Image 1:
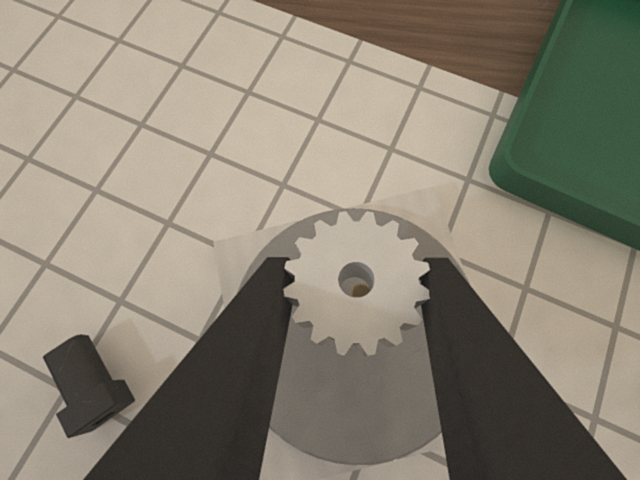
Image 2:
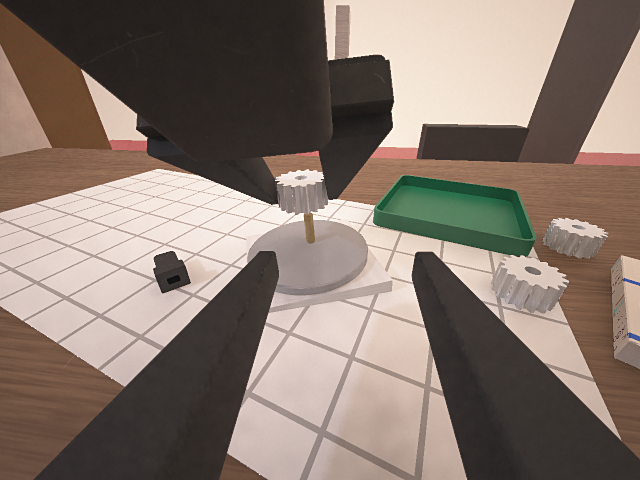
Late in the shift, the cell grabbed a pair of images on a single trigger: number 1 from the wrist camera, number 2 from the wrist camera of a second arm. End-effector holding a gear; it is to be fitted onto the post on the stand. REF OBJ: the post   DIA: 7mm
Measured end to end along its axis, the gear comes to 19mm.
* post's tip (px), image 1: [361, 294]
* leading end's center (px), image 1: [354, 292]
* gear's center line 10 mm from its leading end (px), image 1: [355, 286]
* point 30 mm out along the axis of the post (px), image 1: [365, 274]
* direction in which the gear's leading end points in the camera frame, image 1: [0.06, 0.28, 0.96]
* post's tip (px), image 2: [308, 213]
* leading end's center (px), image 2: [303, 203]
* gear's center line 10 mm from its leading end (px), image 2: [302, 190]
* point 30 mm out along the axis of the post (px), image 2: [303, 173]
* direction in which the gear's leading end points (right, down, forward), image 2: [0.06, 0.85, 0.52]
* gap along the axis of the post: 8 mm
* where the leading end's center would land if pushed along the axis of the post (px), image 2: [304, 214]
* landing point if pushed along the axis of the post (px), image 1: [354, 296]
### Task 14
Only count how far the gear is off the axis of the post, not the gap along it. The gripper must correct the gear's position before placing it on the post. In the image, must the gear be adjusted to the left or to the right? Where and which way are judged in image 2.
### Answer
To the right
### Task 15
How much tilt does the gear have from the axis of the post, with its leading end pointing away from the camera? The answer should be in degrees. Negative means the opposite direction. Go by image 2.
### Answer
0
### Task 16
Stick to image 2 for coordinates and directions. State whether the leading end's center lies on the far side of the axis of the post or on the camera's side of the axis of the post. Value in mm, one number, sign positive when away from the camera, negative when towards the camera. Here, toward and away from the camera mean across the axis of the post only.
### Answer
0
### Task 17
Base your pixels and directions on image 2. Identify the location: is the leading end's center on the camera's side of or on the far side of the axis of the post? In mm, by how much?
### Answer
0 mm
